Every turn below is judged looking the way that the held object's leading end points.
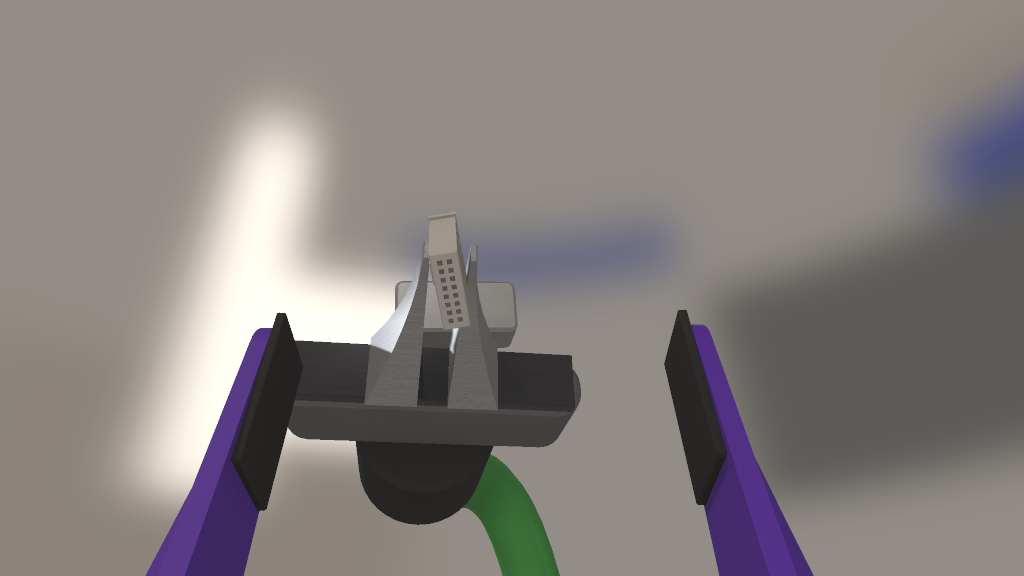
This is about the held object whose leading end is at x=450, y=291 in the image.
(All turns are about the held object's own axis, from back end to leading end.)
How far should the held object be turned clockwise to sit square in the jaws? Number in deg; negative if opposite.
-14
